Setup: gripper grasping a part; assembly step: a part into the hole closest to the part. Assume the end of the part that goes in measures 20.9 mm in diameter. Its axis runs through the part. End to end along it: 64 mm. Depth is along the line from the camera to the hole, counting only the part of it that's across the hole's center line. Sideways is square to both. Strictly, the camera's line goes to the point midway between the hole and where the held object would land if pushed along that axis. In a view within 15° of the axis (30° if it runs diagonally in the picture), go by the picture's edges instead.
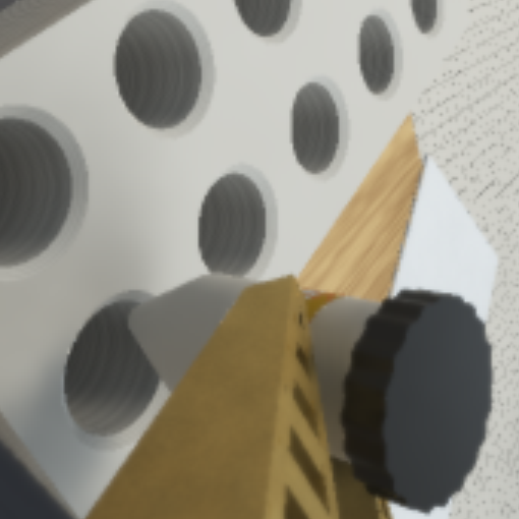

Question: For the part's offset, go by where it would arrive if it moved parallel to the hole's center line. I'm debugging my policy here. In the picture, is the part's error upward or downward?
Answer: Upward
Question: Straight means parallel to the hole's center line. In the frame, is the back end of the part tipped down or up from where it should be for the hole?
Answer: down
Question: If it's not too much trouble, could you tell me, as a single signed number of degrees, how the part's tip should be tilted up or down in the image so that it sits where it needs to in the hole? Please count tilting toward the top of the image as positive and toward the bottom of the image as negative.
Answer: -3°
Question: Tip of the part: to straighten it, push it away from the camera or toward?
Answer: Toward
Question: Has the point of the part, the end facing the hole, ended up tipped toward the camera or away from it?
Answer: Away from it
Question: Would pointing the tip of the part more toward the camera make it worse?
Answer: No
